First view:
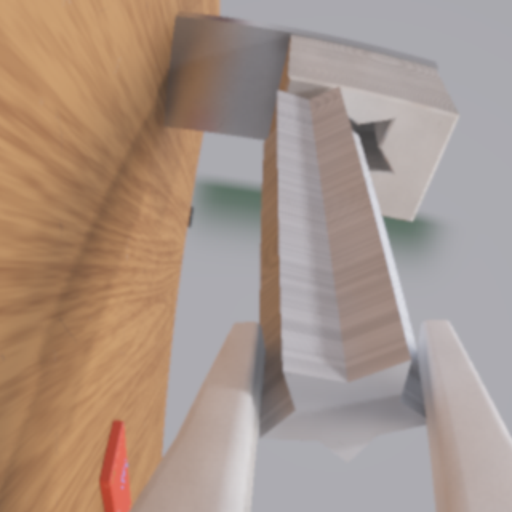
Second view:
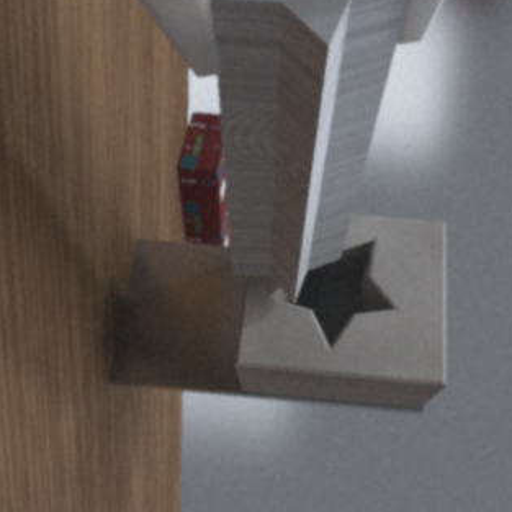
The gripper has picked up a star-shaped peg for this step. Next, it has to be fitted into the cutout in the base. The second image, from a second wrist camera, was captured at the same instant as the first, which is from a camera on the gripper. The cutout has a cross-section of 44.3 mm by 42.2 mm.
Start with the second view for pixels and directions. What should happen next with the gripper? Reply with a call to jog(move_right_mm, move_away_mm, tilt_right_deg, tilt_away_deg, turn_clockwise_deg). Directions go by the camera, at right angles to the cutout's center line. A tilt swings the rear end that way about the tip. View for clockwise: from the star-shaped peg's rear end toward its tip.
jog(19.6, -10.3, -2, -3, 15)
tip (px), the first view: (310, 124)
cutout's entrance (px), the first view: (349, 149)
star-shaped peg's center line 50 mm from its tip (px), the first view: (318, 185)
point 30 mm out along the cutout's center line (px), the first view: (354, 188)
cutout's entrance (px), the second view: (334, 283)
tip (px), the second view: (284, 250)
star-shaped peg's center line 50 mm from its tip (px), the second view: (289, 186)
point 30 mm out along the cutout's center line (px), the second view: (339, 256)
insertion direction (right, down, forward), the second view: [-0.01, 0.45, 0.89]
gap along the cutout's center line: 3.2 mm
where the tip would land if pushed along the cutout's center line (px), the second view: (284, 253)
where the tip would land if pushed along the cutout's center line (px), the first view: (310, 121)
